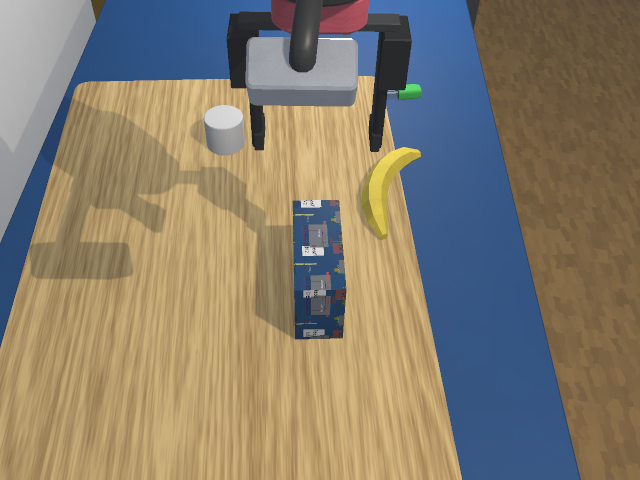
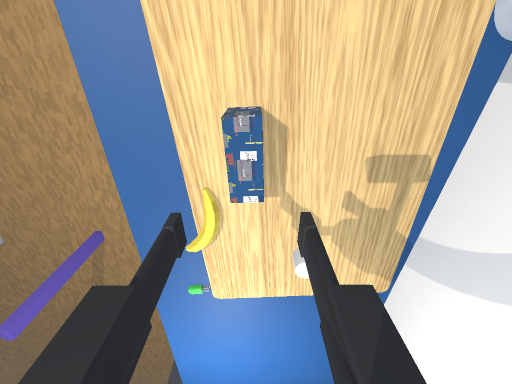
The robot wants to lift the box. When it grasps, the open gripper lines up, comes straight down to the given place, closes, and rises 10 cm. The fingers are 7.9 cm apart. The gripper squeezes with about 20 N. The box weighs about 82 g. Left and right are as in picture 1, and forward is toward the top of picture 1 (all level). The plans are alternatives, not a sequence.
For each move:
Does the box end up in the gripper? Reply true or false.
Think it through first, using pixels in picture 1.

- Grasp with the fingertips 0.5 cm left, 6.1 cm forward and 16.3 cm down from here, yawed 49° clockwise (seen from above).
Open fingertips: (284, 206) and (336, 251)
Their height above the table: 2.5 cm
Way in: a finger hits the box at (329, 224).
Answer: false

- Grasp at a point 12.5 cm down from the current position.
Open fingertips: (270, 248) and (359, 249)
Their height above the table: 6.3 cm
Way in: clear.
The fingers overlap it by 0.9 cm from their tips.
Width at the pads: 4.3 cm
Once gripped, the pads press on it head-on.
Weight: about 82 g
Center of mass: (317, 268), 0.1 cm horizontally from the middle of where it's gripped
The pads can hold that.
Answer: true

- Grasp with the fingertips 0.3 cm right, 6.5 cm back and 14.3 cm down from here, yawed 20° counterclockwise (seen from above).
Open fingertips: (273, 333) and (361, 308)
Their height above the table: 4.6 cm
Way in: clear.
The fingers overlap it by 2.7 cm from their tips.
They only catch its edge, so the first finger pushes it aside.
Answer: false
